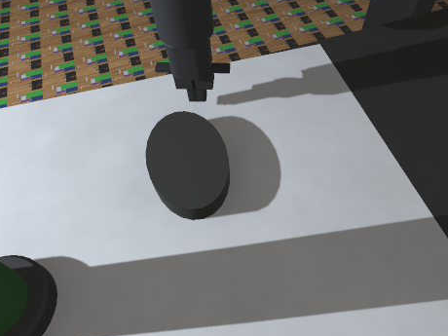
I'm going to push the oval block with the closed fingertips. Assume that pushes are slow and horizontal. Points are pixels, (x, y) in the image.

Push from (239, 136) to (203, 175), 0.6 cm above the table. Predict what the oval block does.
It slides, and turns clockwise by about 30° (seen from above).
